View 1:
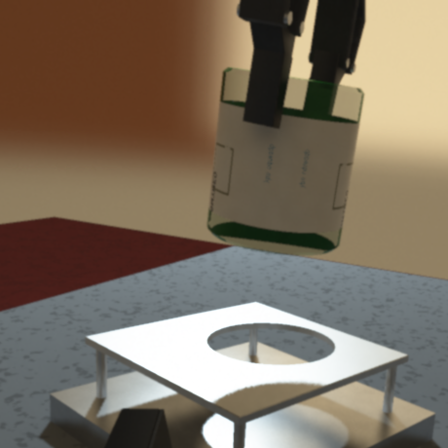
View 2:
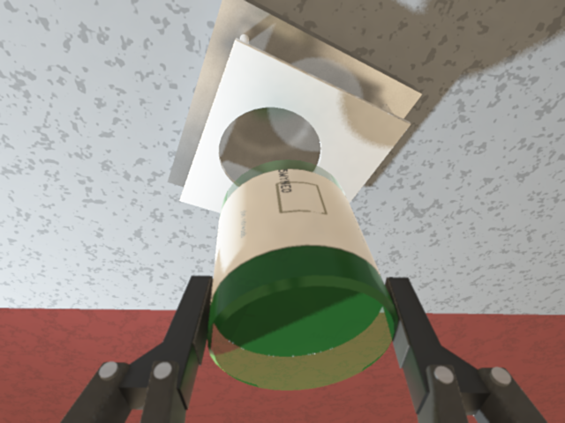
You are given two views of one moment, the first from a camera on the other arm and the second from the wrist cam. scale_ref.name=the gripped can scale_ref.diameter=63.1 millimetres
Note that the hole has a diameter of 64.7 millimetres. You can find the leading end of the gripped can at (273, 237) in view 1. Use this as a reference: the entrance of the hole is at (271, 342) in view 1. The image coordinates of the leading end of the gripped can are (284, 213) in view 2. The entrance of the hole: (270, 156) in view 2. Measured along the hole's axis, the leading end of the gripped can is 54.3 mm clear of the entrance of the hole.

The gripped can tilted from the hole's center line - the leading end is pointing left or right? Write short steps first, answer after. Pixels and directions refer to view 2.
Leading end at (284, 213)
50 mm back along its center line: (296, 291)
If it were straight, that would be at (290, 298)
The difference has a component of 5.5 px right
At about 2.57 px/mm, that's 5.5 / 2.57 = 2.1 mm
Its tail end leans asin(2.1 / 50) = 2° that way, so its leading end points left
=> Left

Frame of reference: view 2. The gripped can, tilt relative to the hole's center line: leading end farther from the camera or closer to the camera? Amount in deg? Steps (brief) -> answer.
Leading end at (284, 213)
50 mm back along its center line: (296, 291)
If it were straight, that would be at (290, 298)
The difference has a component of 6.6 px closer to the camera
At about 1.48 px/mm, that's 6.6 / 1.48 = 4.5 mm
Its tail end leans asin(4.5 / 50) = 5° that way, so its leading end points farther from the camera
=> 5° farther

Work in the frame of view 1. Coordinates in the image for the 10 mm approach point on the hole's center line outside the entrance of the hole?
(272, 323)

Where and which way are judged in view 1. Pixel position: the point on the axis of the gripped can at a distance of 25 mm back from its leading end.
(280, 185)

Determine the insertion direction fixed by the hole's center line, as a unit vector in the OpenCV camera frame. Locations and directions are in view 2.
[-0.05, -0.66, 0.75]

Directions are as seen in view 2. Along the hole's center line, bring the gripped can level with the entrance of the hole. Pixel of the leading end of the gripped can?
(279, 156)

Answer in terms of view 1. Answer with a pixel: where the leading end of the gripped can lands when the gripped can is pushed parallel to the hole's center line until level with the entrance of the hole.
(267, 345)
